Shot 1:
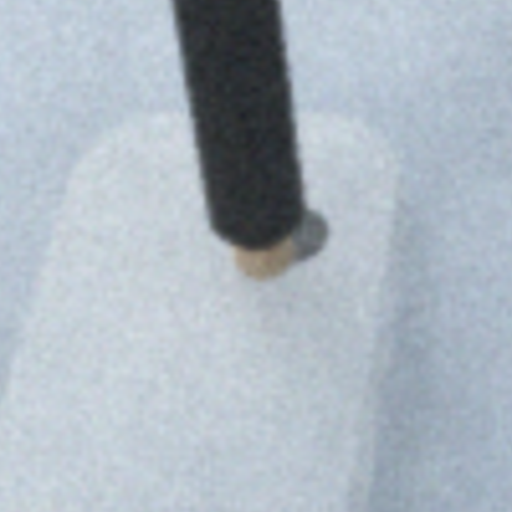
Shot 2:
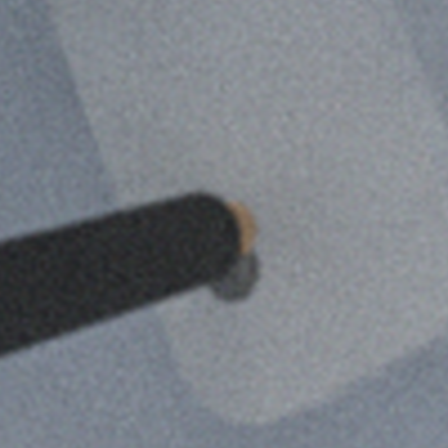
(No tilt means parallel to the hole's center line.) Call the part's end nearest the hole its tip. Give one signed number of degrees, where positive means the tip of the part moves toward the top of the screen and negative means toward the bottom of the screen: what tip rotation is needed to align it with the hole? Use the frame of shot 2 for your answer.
-8.1
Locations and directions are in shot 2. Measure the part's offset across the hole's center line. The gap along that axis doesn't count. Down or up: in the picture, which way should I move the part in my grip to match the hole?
down
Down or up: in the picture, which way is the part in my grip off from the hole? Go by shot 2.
up
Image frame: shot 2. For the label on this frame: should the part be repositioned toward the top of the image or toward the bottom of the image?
Bottom
